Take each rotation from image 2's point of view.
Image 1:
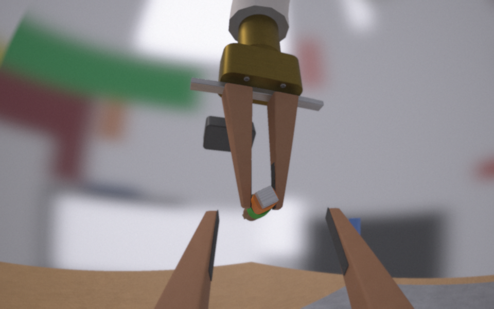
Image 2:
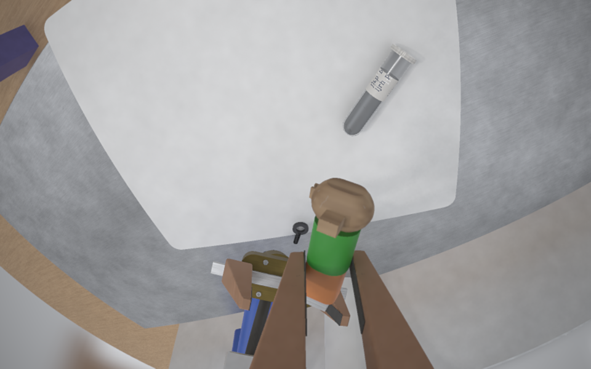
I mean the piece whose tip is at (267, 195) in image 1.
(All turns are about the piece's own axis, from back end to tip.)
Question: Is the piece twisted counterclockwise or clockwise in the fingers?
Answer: clockwise
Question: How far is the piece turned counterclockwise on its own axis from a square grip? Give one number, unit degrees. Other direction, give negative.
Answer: -27
